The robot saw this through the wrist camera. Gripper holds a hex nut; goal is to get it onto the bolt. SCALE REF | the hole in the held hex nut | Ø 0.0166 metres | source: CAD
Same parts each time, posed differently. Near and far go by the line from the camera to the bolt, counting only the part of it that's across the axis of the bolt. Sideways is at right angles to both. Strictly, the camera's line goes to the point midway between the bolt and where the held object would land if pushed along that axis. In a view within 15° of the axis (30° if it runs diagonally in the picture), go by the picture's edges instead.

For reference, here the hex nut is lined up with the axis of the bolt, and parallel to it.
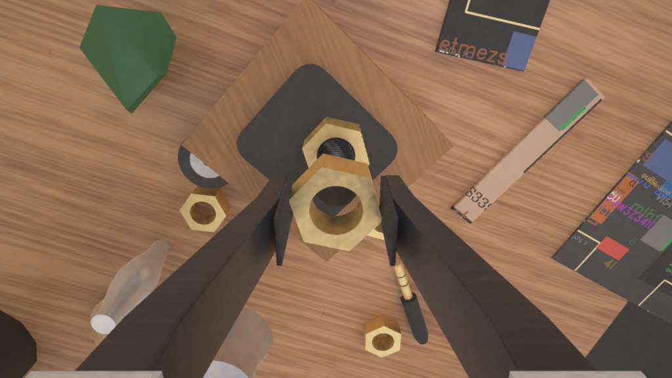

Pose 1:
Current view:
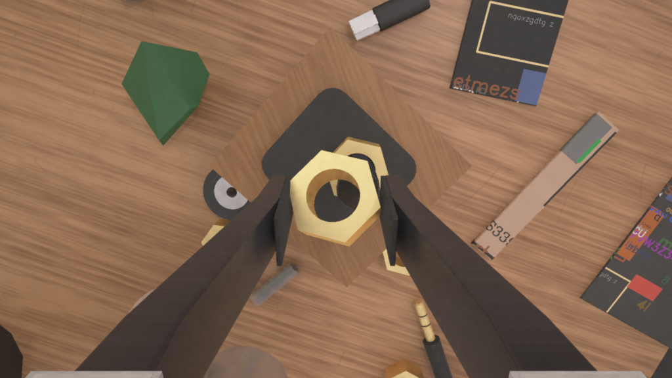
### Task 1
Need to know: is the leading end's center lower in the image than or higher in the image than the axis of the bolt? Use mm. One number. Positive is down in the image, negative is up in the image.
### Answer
2.4
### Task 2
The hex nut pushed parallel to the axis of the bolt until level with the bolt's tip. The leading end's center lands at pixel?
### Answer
[339, 195]
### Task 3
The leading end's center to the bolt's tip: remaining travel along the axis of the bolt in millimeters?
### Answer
Can't tell exactly from nearly end-on: roughly 0 to 15 mm. A look from the side would help.

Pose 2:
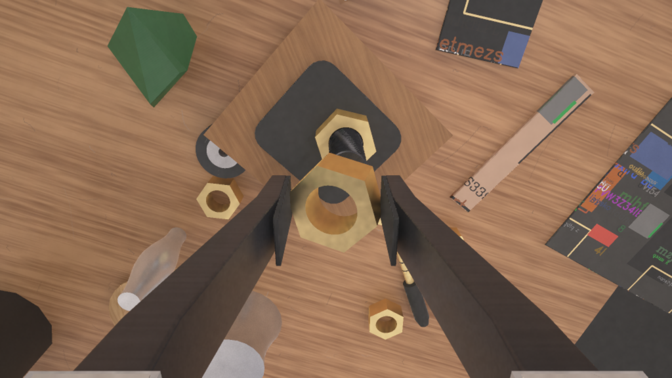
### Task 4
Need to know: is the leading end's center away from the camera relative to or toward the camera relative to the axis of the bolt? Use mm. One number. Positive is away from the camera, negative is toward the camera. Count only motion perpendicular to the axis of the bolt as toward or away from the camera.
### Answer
-0.6
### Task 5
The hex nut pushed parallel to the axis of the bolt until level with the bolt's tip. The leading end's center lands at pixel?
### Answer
[340, 168]
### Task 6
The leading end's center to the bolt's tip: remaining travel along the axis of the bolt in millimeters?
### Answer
25.1 mm

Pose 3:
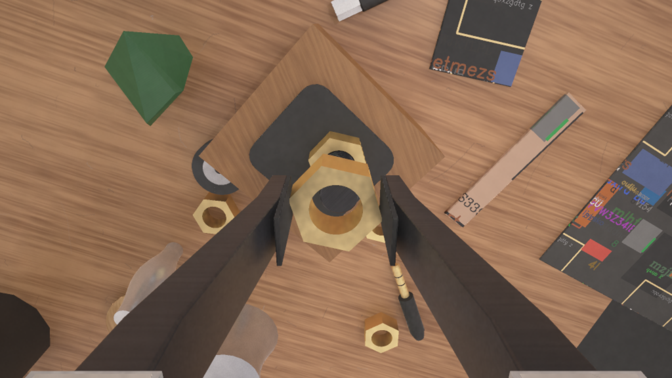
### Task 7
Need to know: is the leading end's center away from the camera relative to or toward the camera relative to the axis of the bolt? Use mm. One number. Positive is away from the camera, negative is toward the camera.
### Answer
-10.6
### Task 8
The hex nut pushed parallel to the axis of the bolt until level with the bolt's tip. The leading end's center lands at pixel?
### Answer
[336, 170]
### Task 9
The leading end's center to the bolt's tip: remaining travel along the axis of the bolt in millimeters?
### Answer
23.5 mm

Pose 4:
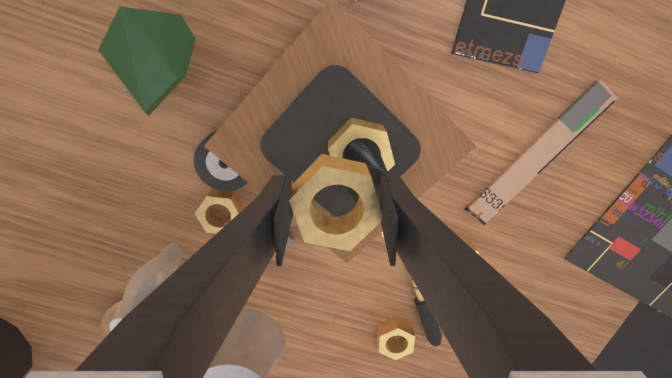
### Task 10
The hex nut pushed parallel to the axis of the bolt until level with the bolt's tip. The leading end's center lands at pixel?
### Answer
[334, 188]
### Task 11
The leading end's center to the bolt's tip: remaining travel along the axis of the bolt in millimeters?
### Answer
5.6 mm

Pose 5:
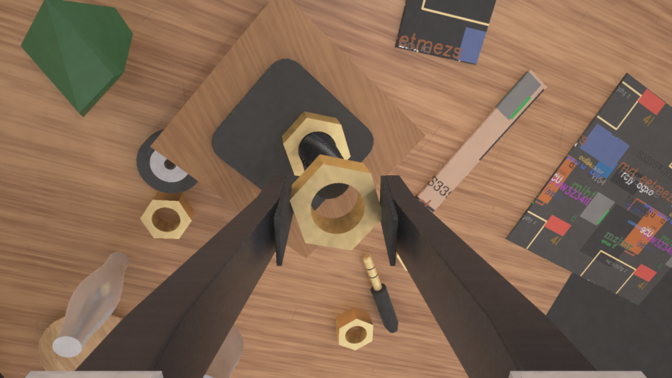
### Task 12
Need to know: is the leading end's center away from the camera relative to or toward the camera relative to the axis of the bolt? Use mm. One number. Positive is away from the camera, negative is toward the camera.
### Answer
2.7
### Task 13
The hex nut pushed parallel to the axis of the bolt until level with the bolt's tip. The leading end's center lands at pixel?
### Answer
[329, 186]
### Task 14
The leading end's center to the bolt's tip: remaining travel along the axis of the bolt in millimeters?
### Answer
7.6 mm

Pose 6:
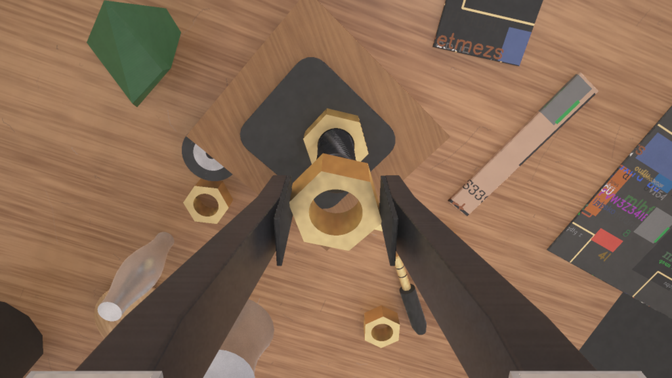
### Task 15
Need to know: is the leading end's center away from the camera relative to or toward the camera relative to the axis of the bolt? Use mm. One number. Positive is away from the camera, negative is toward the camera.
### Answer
1.6
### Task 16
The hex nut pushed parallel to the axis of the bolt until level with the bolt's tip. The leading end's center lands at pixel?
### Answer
[336, 178]
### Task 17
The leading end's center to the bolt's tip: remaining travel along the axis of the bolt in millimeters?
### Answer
13.0 mm
